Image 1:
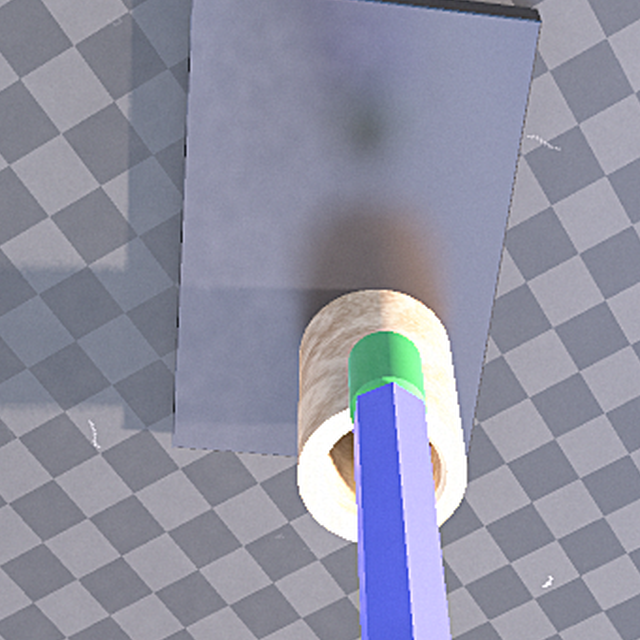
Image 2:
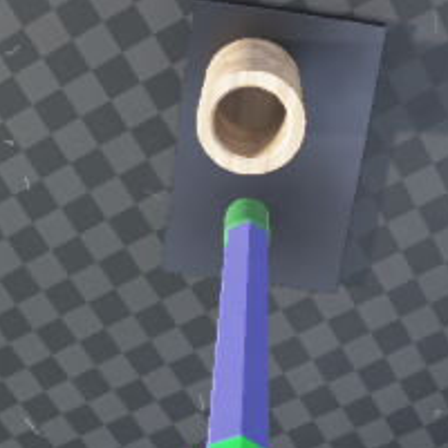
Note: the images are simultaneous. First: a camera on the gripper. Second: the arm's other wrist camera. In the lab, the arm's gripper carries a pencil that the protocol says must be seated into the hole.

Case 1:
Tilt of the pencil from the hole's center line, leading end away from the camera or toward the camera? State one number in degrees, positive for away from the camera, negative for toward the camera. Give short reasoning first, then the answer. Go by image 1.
If it were straight, the pencil would be seen about 29° from end-on
It's seen about 29° from end-on
Its tail end leans 29 - 29 = 0°
Final answer: 0
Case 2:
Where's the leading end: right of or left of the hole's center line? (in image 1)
right
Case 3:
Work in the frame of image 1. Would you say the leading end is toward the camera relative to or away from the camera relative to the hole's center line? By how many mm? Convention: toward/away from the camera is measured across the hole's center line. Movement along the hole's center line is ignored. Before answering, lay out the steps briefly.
Image 1: leading end at (384, 359), hole at (382, 475)
Image 2: leading end at (247, 216), hole at (250, 123)
Let g be the gap along the axis, d the offset away from image 1's camera, and s the offset to the right in image 1
s ≈ 1.2 mm
In image 1 it looks -14.1 mm out along the axis: 0.54 g + 0.84 d = -14.1
In image 2 it looks 19.4 mm out along the axis: 0.29 g - 0.95 d + 0.07 s = 19.4
Solving: g = 3.7 mm, d = -19.2 mm
Final answer: 19.2 mm toward
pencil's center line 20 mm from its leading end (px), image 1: (391, 446)
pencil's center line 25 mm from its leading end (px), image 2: (245, 267)
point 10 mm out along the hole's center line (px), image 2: (250, 138)
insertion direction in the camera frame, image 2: [0.02, -0.41, 0.91]
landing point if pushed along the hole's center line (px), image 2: (247, 210)
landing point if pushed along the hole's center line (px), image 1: (383, 346)
